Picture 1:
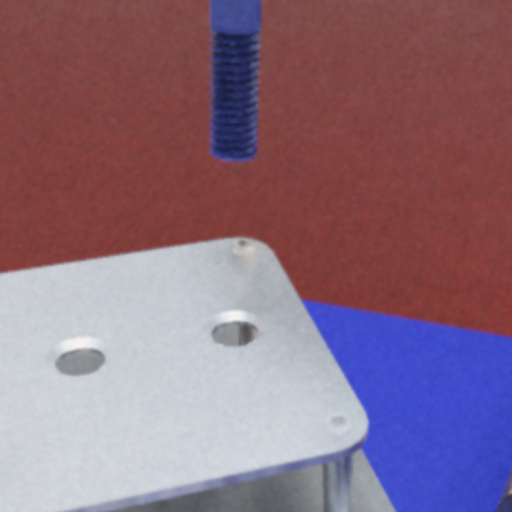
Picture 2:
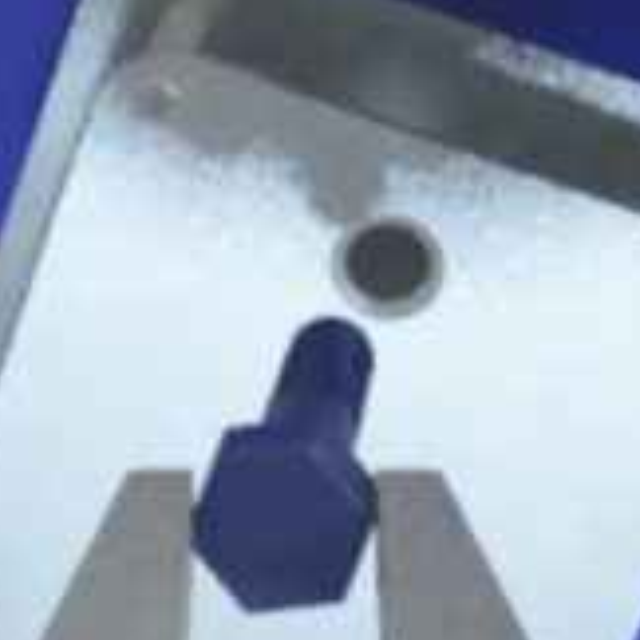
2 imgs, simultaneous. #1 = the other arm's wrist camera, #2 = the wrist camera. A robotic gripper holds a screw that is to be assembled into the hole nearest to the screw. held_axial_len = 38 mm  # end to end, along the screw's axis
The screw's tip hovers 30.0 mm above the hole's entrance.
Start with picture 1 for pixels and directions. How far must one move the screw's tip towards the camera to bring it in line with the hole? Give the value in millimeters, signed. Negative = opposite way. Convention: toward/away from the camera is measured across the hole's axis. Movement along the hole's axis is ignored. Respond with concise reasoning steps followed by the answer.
Picture 1: leading end at (233, 154), hole at (234, 328)
Picture 2: leading end at (331, 356), hole at (387, 268)
Let g be the gap along the axis, d the offset away from picture 1's camera, and s the offset to the right in picture 1
s ≈ 2.2 mm
In picture 1 it looks 28.4 mm out along the axis: 0.84 g + 0.55 d = 28.4
In picture 2 it looks -4.3 mm across the axis (right is positive): -0.88 d + 0.48 s = -4.3
Solving: g = 29.8 mm, d = 6.1 mm
=> 6.1
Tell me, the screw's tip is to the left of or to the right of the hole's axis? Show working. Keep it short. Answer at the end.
Leading end at (233, 154), hole at (234, 328)
Gap along the axis ≈ 30.0 mm
Pushed straight in, it lands at (244, 310)
Its miss has a component of 11.6 px to the right
Scale that way ≈ 5.38 px/mm
Offset = 11.6 / 5.38 = 2.2 mm
=> right
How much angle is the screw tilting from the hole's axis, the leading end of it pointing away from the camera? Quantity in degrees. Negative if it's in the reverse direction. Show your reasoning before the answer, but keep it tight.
Leading end at (233, 154)
20 mm back along its center line: (235, 21)
If it were straight, that would be at (224, 25)
The difference has a component of 4.7 px further from the camera
At about 2.12 px/mm, that's 4.7 / 2.12 = 2.2 mm
Its back end leans asin(2.2 / 20) = 6° that way, so its leading end points nearer to the camera
=> -6
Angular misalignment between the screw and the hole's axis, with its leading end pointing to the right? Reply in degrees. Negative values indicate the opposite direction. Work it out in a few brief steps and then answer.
Leading end at (233, 154)
20 mm back along its center line: (235, 21)
If it were straight, that would be at (224, 25)
The difference has a component of 11.8 px to the right
At about 6.58 px/mm, that's 11.8 / 6.58 = 1.8 mm
Its back end leans asin(1.8 / 20) = 5° that way, so its leading end points to the left
=> -5
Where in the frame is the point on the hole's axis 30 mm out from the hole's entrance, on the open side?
(221, 171)
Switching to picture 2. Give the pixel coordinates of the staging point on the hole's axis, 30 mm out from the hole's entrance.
(377, 409)
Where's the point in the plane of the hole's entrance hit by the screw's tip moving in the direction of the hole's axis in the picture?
(347, 221)
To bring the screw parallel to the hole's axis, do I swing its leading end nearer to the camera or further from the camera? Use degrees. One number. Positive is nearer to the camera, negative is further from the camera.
7
